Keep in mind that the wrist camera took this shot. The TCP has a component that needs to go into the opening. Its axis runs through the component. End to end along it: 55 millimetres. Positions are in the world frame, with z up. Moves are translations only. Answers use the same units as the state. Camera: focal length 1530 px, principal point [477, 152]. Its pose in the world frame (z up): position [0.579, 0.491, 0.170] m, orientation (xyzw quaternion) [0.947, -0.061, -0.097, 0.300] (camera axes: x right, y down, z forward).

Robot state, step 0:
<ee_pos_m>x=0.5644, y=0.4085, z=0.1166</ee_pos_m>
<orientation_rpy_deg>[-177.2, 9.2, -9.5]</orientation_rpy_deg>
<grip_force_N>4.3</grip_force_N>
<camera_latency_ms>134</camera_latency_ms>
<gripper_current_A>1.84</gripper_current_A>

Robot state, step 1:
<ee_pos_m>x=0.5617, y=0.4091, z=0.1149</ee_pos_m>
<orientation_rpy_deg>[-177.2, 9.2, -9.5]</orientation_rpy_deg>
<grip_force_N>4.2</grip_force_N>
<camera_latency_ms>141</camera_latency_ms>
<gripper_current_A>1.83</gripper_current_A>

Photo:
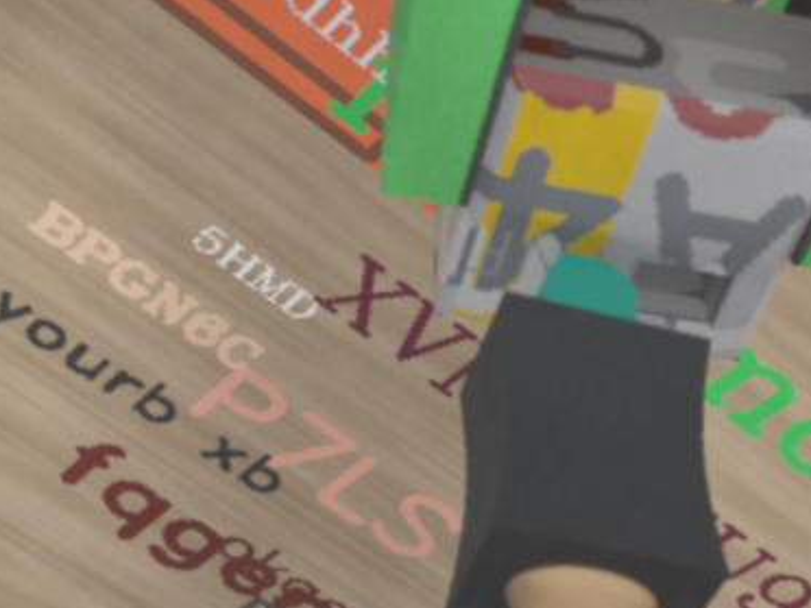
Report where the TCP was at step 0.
x=0.5644, y=0.4085, z=0.1166
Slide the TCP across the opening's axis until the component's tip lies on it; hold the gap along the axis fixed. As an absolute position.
x=0.5687, y=0.4043, z=0.1135
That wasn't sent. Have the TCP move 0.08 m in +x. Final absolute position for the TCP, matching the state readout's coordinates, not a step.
x=0.6417, y=0.4091, z=0.1149
